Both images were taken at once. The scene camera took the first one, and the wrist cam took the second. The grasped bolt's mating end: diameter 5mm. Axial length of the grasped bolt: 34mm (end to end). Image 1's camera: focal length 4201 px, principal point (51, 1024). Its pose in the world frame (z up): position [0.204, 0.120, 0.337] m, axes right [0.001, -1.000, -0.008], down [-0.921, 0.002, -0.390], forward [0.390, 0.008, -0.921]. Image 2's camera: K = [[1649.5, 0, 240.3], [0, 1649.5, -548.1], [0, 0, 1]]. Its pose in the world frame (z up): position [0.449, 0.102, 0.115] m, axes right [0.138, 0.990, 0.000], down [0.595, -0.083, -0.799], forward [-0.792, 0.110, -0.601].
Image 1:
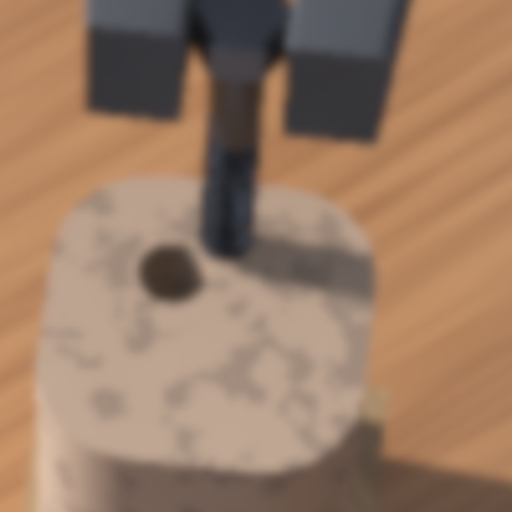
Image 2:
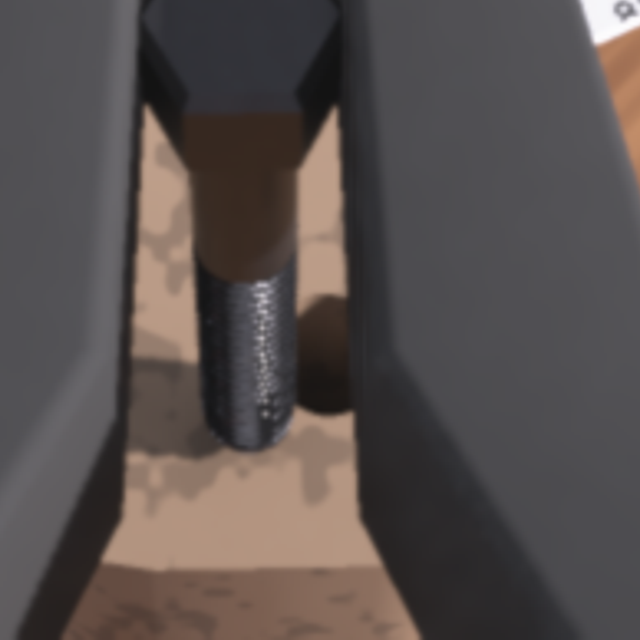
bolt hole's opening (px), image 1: (173, 273)
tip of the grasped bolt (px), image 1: (225, 240)
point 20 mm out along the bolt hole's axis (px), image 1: (177, 140)
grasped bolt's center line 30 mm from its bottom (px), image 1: (240, 34)
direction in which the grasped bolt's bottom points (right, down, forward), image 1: [0.00, 0.39, 0.92]
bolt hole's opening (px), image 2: (327, 353)
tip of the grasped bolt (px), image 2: (248, 404)
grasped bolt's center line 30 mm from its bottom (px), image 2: (241, 69)
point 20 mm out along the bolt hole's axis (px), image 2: (340, 150)
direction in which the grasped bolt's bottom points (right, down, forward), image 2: [0.01, 0.80, 0.60]
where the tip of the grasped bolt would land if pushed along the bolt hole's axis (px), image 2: (248, 415)
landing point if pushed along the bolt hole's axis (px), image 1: (225, 248)
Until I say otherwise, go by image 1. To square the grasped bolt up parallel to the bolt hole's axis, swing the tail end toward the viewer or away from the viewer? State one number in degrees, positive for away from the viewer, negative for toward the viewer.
0
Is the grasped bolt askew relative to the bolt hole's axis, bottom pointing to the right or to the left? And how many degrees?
left, 1°
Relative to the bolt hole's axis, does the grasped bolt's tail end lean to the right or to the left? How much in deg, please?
right, 1°
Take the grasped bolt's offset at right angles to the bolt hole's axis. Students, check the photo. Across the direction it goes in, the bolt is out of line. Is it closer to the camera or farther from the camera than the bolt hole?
Farther
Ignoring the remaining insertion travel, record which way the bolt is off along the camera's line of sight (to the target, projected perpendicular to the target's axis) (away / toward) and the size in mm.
Away, 2.7 mm
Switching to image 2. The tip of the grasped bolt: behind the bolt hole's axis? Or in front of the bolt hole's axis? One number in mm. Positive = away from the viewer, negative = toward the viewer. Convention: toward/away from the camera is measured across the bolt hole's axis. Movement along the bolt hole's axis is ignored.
-3.4
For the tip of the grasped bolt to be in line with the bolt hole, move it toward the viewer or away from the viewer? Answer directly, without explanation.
away
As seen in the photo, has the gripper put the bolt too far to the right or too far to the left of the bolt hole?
It has put it too far to the left.
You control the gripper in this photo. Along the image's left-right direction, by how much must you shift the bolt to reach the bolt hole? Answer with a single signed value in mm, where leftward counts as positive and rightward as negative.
-4.0 mm
